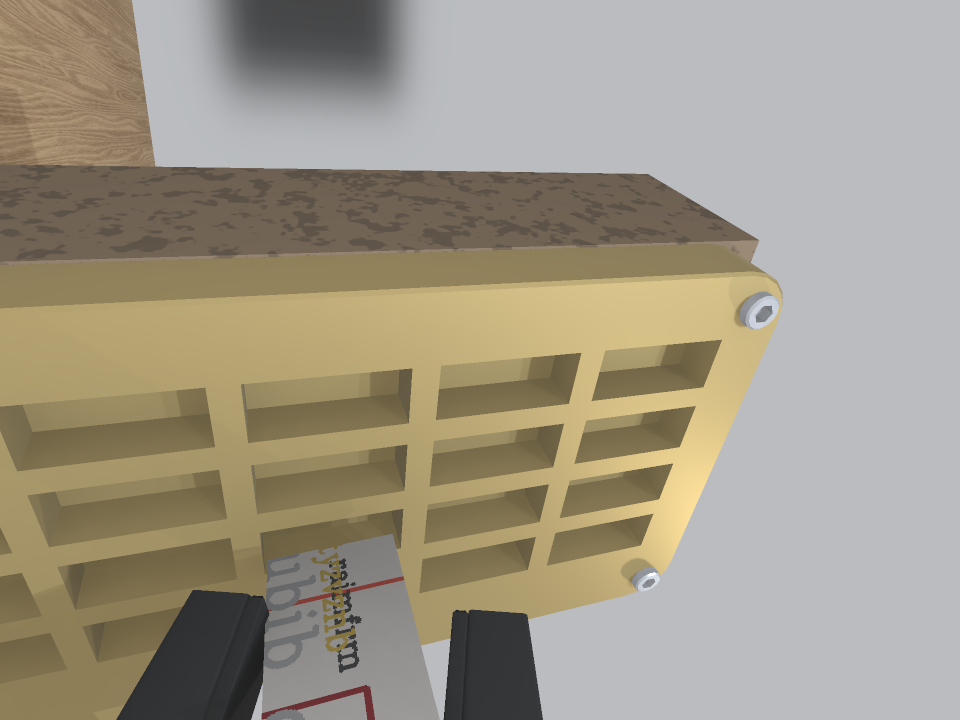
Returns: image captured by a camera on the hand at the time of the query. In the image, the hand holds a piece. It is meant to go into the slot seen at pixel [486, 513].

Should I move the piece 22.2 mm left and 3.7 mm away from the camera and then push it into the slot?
No. That move goes the wrong way. Swing the piece's tail end 13° away from the camera, pivoting on its tip. Roll it 5° clockwise, as seen from its tail end. Move the piece 22.2 mm right and 3.7 mm away from the camera. Then push it straight in.

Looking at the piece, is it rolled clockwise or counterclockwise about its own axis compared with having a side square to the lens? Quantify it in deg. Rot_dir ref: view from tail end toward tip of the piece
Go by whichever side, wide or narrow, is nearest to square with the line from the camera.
Counterclockwise, 2°

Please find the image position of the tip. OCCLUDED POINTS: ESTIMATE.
(334, 561)

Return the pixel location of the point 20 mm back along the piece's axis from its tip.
(347, 687)

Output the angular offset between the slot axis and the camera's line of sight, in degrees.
53°

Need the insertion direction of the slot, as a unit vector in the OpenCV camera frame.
[-0.31, -0.55, 0.77]

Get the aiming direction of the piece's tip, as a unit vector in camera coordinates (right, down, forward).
[-0.28, -0.37, 0.89]

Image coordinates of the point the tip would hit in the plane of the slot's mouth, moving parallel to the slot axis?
(332, 550)

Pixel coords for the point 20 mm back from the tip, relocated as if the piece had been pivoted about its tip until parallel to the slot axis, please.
(357, 709)
